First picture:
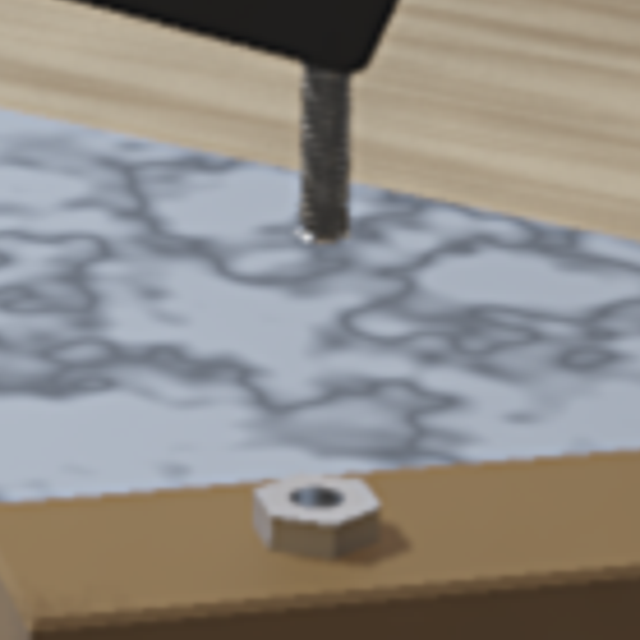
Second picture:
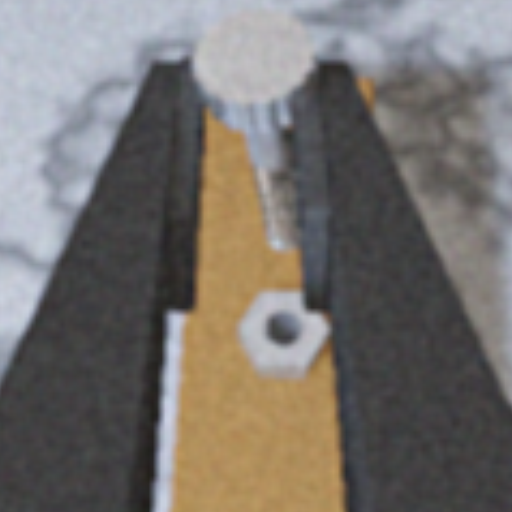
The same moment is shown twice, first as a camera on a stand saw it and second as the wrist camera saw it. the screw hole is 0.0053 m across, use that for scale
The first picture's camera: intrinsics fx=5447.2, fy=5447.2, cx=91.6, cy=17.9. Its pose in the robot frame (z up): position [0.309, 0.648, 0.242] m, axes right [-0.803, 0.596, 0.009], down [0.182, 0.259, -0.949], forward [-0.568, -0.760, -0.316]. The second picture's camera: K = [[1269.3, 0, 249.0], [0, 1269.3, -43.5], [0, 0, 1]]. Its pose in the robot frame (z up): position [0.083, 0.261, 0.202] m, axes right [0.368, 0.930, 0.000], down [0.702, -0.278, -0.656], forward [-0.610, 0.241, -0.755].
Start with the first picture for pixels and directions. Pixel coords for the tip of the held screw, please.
(324, 237)

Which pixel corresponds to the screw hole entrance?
(317, 497)

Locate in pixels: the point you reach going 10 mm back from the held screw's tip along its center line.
(325, 129)

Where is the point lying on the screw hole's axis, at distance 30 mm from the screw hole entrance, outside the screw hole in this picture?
(324, 190)

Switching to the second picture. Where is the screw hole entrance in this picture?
(283, 328)

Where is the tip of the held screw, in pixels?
(287, 233)

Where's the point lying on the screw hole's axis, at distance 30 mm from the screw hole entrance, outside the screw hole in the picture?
(288, 214)

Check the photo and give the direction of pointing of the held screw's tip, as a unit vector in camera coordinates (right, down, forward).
[0.12, 0.67, 0.73]

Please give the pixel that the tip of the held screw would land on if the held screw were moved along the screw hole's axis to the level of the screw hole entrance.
(283, 327)

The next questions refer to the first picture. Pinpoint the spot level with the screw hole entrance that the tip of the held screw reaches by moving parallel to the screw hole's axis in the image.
(317, 497)

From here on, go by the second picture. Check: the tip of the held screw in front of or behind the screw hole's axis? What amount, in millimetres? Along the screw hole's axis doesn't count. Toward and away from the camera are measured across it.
0.1 mm behind

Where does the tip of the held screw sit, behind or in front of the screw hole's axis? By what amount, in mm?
0.1 mm behind

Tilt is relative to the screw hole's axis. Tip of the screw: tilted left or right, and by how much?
Right by 6.9°

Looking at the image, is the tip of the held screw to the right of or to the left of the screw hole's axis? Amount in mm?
0.0 mm
